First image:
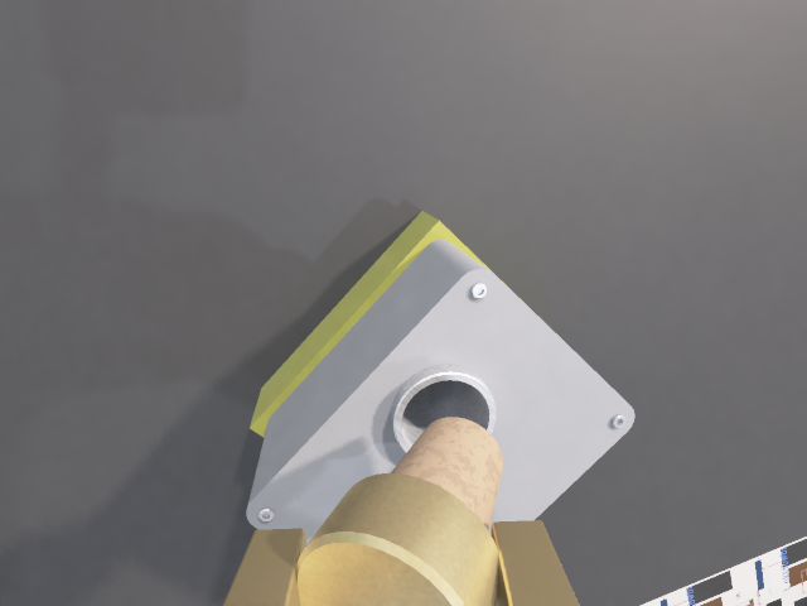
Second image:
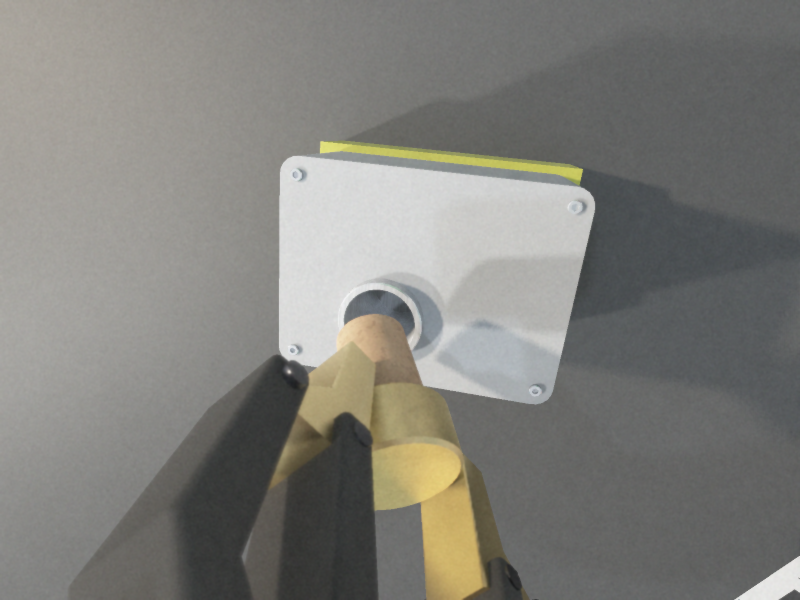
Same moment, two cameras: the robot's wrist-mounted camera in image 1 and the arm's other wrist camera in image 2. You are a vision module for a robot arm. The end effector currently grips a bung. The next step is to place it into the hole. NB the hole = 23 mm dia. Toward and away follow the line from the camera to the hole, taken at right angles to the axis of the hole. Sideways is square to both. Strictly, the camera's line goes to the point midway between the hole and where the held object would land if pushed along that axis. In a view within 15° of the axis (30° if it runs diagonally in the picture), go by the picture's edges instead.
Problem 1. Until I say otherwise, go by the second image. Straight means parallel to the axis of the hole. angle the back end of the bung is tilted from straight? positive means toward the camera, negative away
-12°
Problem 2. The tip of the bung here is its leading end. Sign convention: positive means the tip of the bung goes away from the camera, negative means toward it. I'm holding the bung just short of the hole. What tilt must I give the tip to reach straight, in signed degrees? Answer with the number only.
12
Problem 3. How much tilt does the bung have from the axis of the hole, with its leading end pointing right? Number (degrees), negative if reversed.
-29
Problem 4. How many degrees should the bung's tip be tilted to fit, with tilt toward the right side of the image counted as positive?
29°
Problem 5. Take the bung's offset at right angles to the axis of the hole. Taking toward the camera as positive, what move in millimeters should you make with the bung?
-1 mm
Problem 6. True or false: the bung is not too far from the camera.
True
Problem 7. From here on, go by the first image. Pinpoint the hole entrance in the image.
(446, 421)
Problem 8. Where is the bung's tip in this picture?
(460, 455)
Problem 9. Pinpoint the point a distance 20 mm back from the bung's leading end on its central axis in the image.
(430, 516)
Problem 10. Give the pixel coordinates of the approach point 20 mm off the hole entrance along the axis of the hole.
(467, 470)
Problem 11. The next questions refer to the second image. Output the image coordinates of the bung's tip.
(370, 338)
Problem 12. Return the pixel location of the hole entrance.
(378, 324)
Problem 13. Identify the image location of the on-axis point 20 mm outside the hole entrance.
(363, 351)
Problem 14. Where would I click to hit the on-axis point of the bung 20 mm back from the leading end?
(381, 395)
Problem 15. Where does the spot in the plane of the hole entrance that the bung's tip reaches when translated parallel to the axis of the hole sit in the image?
(380, 322)
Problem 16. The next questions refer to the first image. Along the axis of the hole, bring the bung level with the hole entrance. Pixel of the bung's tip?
(447, 424)
